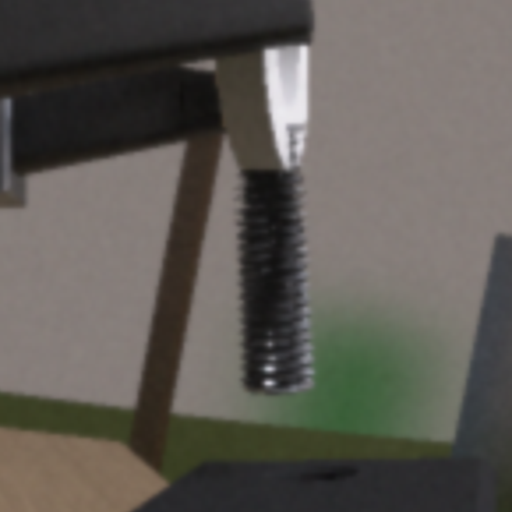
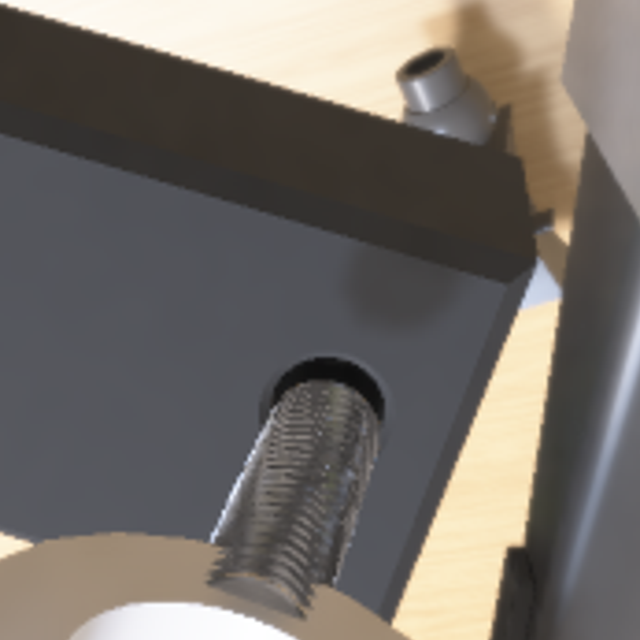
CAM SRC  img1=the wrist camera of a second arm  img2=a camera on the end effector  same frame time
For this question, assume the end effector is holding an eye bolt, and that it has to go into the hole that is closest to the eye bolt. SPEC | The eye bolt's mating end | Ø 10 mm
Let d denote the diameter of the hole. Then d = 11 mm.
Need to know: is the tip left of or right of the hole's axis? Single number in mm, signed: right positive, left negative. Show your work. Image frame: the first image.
Tip at [277, 387], hole at [310, 473]
Gap along the axis ≈ 11.7 mm
Pushed straight in, it lands at [280, 474]
Its miss has a component of 29.8 px left
Scale that way ≈ 7.5 px/mm
Offset = 29.8 / 7.5 = 4.0 mm
=> -4.0

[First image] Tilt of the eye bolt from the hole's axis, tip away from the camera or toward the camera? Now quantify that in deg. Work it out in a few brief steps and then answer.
If it were straight, the eye bolt would be seen about 84° from end-on
It's seen about 78° from end-on
Its back end leans 84 - 78 = 6° toward the camera, so its tip points away from the camera
=> away, 6°

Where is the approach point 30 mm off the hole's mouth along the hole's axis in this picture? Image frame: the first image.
[303, 249]

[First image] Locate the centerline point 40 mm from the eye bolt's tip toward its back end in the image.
[266, 85]

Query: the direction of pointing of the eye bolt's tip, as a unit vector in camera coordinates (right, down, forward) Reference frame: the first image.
[0.03, 1.00, 0.05]

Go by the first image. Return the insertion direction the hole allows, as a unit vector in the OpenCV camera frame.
[0.03, 1.00, -0.06]

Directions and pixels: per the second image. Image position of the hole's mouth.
[326, 414]

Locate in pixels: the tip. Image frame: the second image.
[324, 430]

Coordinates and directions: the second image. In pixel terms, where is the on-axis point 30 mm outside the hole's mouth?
[304, 577]

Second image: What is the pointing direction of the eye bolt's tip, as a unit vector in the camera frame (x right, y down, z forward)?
[0.27, -0.47, 0.84]

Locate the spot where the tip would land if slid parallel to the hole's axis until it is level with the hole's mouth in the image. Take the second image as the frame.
[332, 376]

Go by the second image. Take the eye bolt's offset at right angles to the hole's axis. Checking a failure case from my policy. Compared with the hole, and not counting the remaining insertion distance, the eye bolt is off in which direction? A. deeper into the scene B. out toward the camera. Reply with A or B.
B
